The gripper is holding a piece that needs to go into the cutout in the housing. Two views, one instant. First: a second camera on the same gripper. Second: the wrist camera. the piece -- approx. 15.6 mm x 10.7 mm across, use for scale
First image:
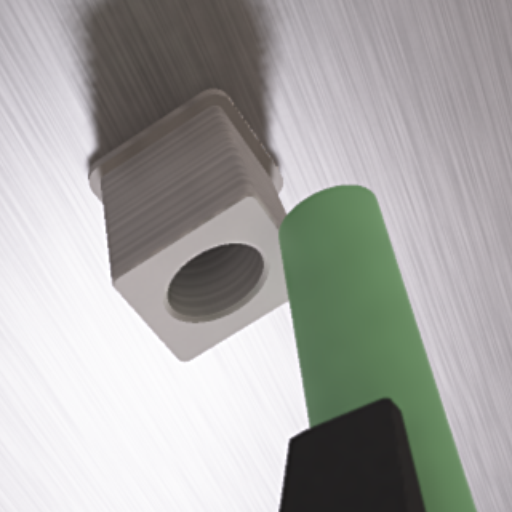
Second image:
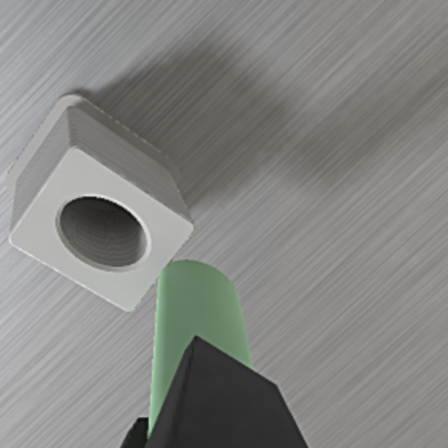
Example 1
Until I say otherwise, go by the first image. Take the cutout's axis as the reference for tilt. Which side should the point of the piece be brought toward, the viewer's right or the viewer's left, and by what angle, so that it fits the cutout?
The viewer's left, 8°

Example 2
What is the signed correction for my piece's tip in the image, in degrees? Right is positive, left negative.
-8°

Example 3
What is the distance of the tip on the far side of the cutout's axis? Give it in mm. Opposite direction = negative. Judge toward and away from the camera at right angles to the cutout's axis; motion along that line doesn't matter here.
-4.9

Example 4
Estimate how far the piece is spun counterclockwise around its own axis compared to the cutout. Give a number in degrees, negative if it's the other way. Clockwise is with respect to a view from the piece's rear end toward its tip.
4

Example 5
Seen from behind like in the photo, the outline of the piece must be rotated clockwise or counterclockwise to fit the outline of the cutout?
clockwise

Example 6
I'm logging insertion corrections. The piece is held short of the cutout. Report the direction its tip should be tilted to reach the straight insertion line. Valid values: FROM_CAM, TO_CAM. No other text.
FROM_CAM

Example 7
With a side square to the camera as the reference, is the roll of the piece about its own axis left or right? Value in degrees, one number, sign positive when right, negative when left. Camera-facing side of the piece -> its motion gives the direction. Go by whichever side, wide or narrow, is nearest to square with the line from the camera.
-21
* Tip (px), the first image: (327, 221)
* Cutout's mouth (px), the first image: (216, 283)
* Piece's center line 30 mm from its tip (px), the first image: (363, 370)
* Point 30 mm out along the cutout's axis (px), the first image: (254, 418)
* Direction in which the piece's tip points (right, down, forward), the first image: [-0.06, -0.58, 0.81]
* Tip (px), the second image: (199, 292)
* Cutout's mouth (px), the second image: (104, 233)
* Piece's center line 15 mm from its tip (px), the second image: (201, 326)
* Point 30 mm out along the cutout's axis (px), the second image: (117, 310)
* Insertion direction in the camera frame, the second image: [-0.23, -0.41, 0.88]
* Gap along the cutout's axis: 2.7 mm
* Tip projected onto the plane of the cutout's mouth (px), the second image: (196, 286)
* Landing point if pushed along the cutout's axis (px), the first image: (323, 212)
